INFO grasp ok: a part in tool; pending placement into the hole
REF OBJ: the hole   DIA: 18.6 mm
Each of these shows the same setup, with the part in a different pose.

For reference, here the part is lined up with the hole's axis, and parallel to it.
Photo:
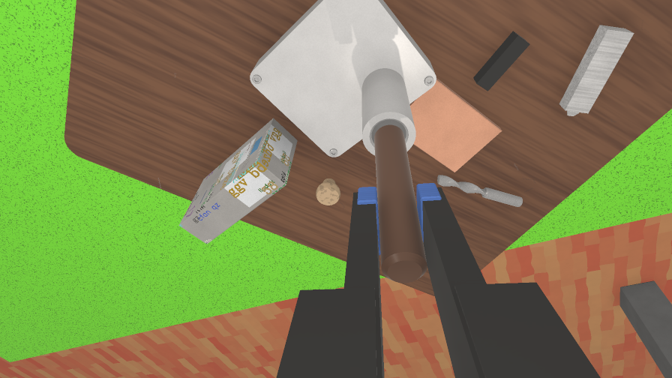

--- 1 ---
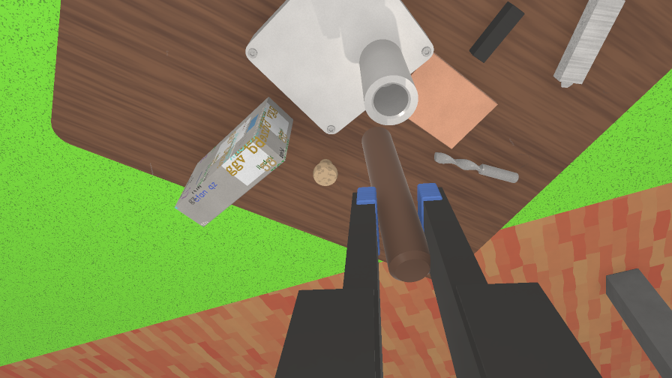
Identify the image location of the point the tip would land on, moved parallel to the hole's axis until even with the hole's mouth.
[374, 129]

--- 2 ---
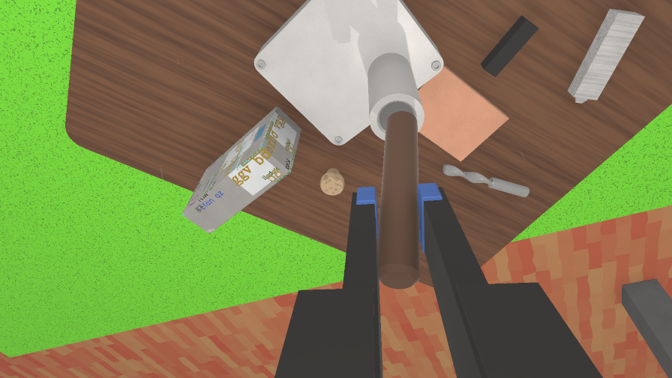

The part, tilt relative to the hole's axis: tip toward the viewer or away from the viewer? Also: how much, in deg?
8° toward

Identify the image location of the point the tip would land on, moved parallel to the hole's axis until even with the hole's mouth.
[401, 118]

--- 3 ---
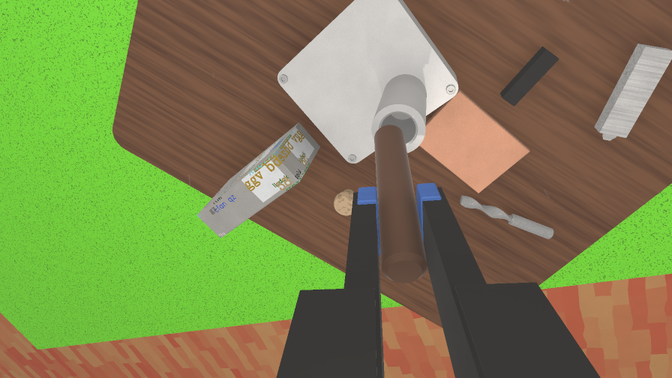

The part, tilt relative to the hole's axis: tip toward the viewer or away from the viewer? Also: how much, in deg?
6° toward

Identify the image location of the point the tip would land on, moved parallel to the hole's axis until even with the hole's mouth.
[389, 135]

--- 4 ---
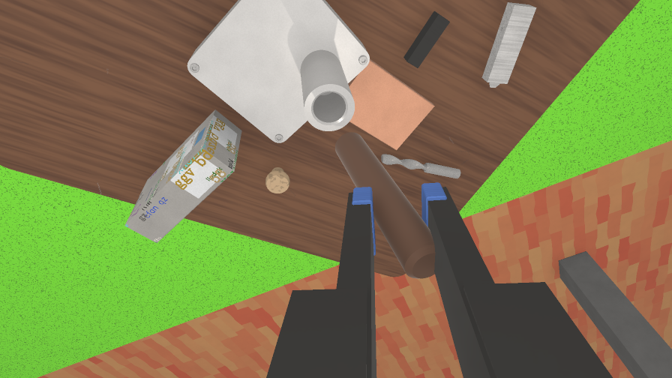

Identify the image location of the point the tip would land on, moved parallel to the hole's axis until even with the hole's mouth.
[343, 126]
